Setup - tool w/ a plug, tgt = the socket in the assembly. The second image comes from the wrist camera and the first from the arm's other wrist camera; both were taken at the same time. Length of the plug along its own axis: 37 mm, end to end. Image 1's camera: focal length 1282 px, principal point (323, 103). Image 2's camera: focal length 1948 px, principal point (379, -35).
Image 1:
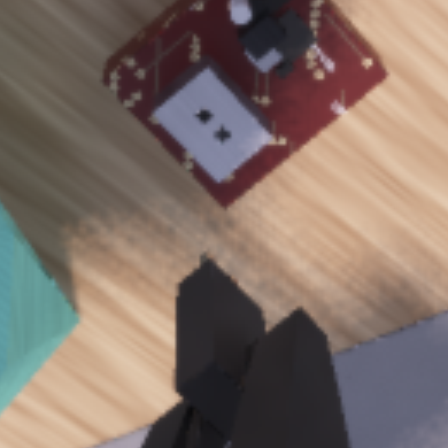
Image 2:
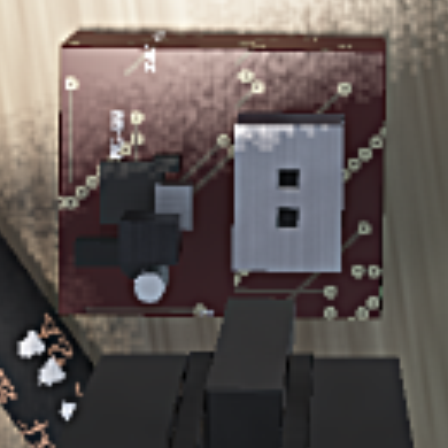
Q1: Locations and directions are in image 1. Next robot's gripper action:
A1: It's lined up and straight, so guide it straight in.
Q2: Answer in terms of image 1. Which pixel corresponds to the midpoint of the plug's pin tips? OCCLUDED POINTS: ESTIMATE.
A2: (219, 268)
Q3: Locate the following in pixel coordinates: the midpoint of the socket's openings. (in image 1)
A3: (213, 126)
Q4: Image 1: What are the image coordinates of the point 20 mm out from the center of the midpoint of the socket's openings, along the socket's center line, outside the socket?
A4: (214, 164)
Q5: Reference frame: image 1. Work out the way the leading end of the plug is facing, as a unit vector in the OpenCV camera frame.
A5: [-0.10, -0.32, 0.94]
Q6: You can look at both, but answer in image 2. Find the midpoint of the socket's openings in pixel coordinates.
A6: (288, 198)
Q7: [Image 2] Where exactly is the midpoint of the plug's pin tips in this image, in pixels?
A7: (265, 331)
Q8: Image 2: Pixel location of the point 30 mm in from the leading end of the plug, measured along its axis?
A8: (247, 432)
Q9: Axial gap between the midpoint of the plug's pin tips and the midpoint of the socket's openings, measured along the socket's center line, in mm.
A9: 61.2 mm
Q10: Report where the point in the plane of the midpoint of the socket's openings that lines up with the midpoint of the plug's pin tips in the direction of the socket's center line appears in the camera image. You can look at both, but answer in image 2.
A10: (287, 198)
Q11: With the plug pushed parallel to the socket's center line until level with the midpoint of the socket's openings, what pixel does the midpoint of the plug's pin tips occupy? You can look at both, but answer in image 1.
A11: (213, 125)
